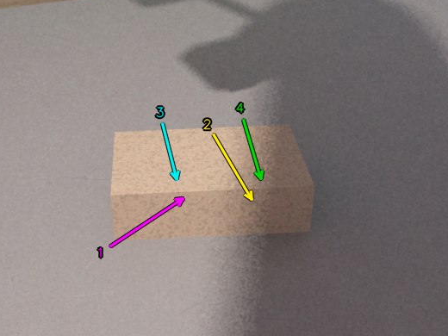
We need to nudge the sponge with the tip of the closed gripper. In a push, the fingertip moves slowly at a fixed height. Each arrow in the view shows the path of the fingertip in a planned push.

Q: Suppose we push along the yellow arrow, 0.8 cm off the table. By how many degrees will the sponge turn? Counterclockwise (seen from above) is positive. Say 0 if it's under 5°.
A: -48
